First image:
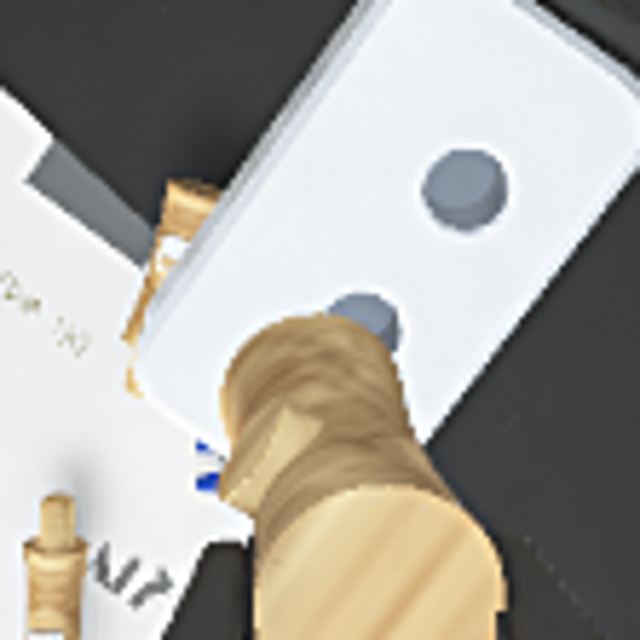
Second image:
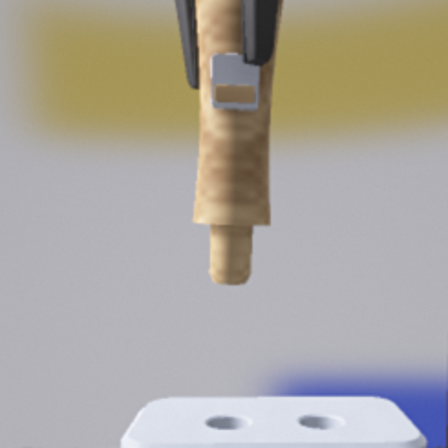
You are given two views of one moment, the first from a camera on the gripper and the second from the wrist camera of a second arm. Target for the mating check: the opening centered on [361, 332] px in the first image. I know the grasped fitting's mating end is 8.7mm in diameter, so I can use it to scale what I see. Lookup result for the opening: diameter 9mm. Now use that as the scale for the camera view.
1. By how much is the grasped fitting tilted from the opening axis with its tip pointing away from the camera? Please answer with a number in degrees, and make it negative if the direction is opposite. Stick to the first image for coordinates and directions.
-1

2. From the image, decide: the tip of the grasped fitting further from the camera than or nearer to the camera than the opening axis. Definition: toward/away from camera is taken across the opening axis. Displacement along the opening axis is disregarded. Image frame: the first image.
nearer

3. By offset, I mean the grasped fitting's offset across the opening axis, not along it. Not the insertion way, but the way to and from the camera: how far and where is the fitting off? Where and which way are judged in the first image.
6 mm too close to the camera

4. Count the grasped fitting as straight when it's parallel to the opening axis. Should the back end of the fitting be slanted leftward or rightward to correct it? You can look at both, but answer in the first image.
It should be slanted leftward.
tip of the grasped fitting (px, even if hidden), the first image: (297, 360)
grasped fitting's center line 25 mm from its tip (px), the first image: (330, 456)
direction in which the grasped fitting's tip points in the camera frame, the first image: [-0.07, -0.27, 0.96]
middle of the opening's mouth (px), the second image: (228, 421)
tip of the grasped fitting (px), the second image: (230, 282)
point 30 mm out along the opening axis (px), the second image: (225, 275)
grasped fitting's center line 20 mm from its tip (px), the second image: (233, 180)
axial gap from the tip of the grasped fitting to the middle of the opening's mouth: 28 mm
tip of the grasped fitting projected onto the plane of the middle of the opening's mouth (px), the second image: (232, 408)
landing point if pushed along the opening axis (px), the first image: (296, 283)
